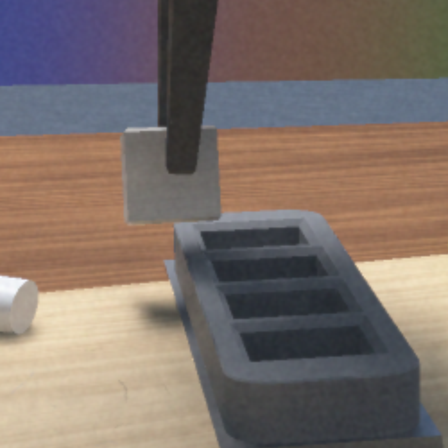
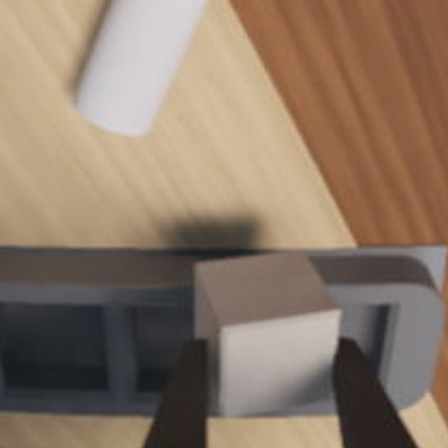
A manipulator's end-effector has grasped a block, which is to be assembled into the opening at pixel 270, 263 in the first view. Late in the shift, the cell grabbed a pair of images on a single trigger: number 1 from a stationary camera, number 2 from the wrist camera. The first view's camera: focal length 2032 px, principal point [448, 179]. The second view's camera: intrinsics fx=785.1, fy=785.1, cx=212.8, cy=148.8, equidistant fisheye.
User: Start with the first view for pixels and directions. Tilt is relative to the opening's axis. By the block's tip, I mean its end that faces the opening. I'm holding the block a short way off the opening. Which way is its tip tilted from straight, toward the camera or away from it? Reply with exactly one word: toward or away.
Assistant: toward

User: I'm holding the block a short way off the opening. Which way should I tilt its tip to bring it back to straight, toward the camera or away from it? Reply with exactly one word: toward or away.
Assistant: away

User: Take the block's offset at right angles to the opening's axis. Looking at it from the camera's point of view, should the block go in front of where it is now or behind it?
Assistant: front

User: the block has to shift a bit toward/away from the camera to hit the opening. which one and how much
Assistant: toward, 11.2 mm

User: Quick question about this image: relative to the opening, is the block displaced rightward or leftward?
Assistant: It's displaced leftward.
